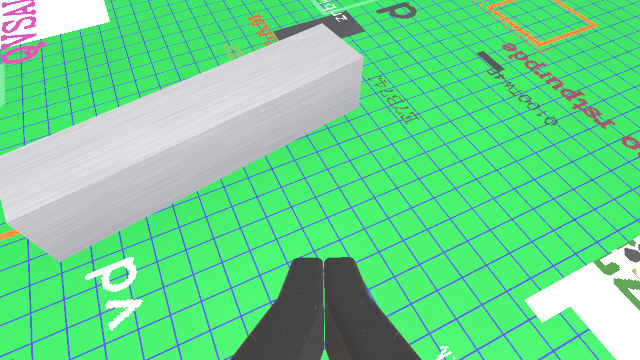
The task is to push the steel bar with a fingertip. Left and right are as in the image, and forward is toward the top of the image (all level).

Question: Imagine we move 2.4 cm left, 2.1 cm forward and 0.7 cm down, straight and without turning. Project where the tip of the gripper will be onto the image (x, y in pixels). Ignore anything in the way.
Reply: (244, 226)

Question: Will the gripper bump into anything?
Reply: No
